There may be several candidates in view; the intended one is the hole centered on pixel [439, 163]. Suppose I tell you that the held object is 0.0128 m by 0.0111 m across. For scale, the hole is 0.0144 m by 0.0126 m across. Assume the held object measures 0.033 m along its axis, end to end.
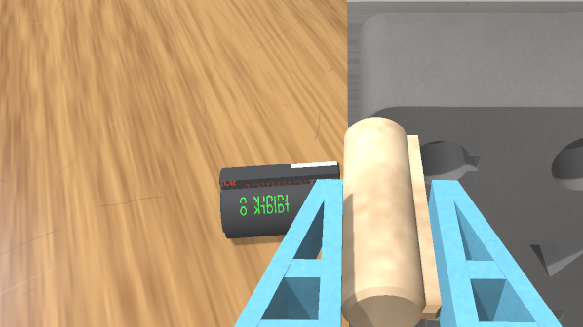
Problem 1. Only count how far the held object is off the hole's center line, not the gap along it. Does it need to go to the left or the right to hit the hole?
right

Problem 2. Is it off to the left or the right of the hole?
left

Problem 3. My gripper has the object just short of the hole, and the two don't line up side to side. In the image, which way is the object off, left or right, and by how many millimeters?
Left, 11 mm

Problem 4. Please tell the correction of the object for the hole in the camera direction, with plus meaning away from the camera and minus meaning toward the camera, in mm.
+16 mm

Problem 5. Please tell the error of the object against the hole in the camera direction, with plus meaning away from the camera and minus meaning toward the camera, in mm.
-16 mm
